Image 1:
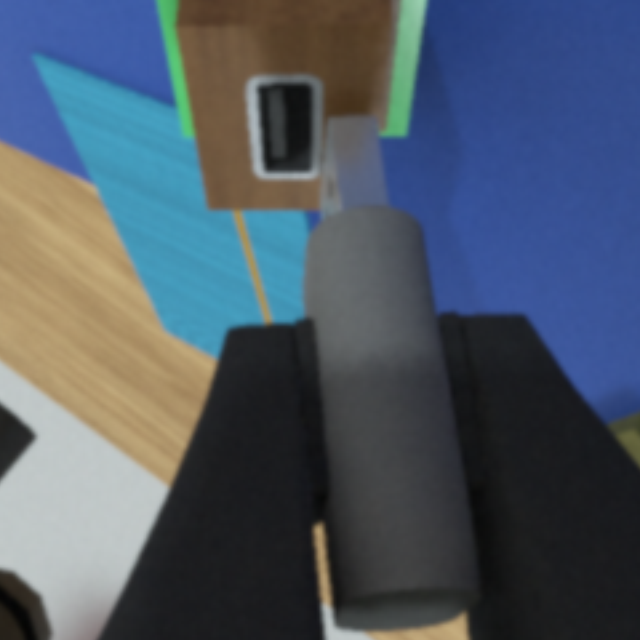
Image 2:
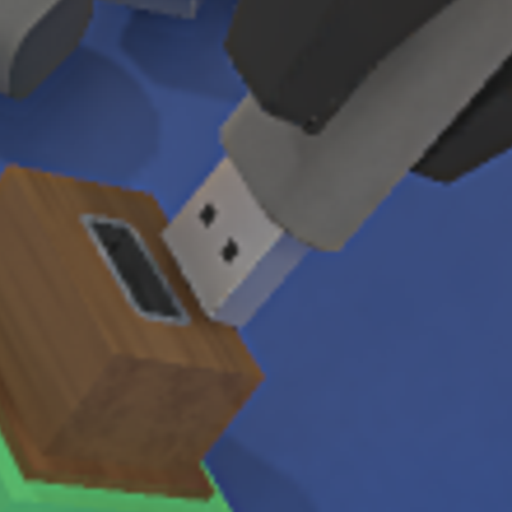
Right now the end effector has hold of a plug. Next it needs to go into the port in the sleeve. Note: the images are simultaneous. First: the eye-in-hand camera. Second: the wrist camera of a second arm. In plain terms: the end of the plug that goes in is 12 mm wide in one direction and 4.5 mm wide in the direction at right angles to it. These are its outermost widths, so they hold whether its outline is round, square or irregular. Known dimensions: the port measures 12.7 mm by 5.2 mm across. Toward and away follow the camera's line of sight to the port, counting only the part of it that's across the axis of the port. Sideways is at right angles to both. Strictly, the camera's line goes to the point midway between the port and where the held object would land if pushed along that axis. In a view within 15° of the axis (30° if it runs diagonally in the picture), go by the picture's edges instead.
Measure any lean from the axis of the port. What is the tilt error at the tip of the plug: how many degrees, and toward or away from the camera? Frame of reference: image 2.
4° toward the camera
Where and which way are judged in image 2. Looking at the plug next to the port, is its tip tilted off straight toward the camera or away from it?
Its tip is tilted off toward the camera.
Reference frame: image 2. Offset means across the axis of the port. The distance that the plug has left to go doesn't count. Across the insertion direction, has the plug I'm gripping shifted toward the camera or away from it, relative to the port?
It has shifted away from the camera.
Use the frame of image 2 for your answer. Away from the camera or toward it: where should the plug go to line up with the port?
Toward it
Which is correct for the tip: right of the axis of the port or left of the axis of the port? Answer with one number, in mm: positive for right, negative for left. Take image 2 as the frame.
5.6
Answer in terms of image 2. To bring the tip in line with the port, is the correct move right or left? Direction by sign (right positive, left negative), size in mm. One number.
-5.6
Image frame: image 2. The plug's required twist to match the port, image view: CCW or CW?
CCW
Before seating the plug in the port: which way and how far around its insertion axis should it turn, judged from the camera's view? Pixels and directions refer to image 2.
counterclockwise 3°
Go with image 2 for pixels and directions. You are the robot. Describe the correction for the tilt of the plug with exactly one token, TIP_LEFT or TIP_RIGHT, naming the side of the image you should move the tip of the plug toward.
TIP_RIGHT
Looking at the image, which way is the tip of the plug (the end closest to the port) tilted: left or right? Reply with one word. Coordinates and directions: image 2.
left
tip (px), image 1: (346, 157)
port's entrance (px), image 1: (286, 131)
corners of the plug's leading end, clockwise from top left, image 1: (327, 115), (376, 113), (362, 195), (319, 197)
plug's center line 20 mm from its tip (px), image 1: (368, 336)
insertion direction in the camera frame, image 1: [0.05, -0.90, 0.43]
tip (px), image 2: (199, 282)
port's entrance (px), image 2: (134, 269)
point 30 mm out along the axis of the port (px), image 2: (309, 24)
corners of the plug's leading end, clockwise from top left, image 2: (159, 234), (192, 246), (241, 331), (206, 319)
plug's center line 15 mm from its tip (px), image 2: (296, 167)
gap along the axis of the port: 1.5 mm
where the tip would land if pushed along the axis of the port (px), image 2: (191, 293)
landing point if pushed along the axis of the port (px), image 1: (346, 145)
